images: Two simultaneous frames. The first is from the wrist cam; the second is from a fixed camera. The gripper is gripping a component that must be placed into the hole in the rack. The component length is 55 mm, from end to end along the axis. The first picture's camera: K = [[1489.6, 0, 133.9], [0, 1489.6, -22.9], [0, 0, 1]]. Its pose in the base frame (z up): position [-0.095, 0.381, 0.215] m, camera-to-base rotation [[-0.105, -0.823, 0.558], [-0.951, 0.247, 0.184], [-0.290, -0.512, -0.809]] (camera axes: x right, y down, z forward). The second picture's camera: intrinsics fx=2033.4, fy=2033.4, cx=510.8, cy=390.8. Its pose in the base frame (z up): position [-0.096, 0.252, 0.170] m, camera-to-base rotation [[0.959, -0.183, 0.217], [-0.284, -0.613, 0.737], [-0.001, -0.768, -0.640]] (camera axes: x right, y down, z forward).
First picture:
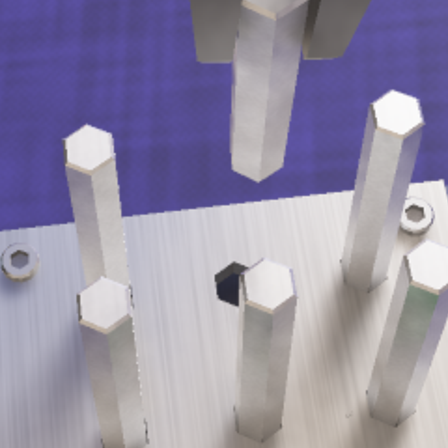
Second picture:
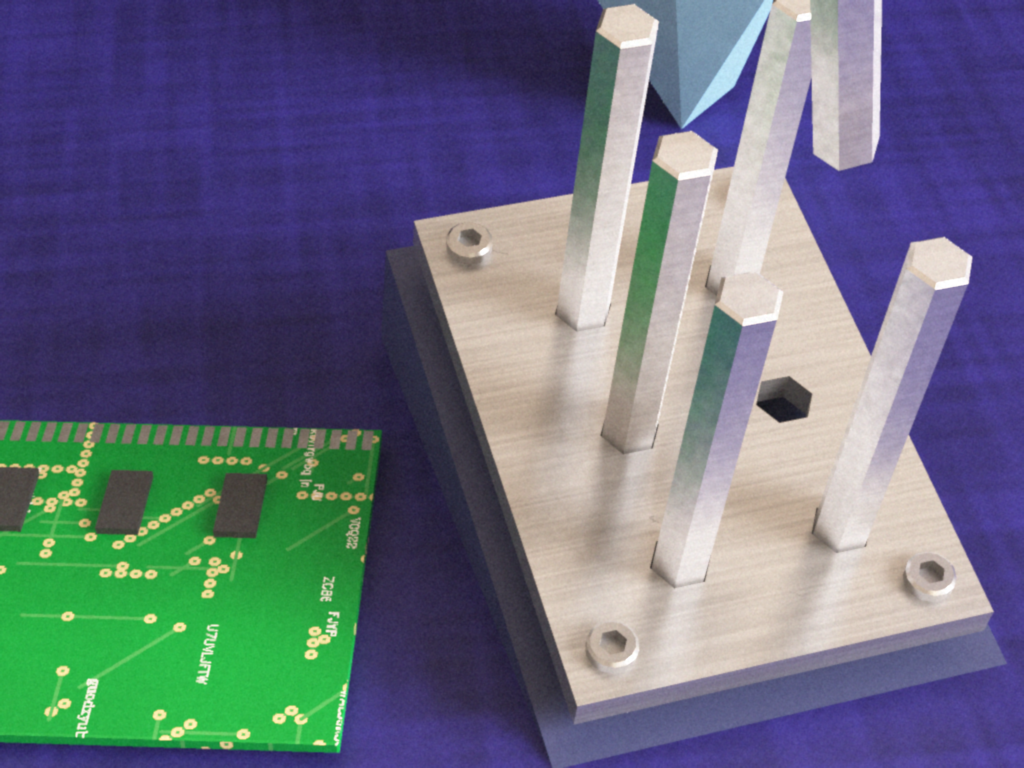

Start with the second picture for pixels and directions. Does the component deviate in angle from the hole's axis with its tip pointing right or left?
Right
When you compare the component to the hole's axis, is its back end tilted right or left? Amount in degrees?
11° left
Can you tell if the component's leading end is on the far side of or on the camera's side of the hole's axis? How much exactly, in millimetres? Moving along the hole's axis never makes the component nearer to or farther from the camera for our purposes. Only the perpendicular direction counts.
2 mm to the camera's side
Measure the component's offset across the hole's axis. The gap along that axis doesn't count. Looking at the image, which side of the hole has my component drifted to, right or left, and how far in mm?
Left, 1 mm
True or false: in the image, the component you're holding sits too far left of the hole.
True
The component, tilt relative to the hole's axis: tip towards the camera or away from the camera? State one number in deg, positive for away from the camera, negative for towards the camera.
5
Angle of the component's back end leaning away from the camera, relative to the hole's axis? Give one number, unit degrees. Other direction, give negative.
-5
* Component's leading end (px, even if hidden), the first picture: (256, 155)
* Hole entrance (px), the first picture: (237, 284)
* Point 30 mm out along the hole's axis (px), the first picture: (240, 192)
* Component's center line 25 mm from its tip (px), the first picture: (262, 89)
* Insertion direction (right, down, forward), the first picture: [0.04, 0.56, 0.83]
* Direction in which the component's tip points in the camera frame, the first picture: [0.05, 0.37, 0.93]
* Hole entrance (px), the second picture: (784, 399)
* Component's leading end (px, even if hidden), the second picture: (846, 147)
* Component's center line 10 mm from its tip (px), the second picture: (846, 77)
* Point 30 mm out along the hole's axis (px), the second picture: (835, 231)
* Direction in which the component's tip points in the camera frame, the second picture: [0.14, 0.57, 0.81]
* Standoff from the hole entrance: 45 mm
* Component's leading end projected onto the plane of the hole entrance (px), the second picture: (768, 411)
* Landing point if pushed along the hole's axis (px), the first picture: (248, 299)
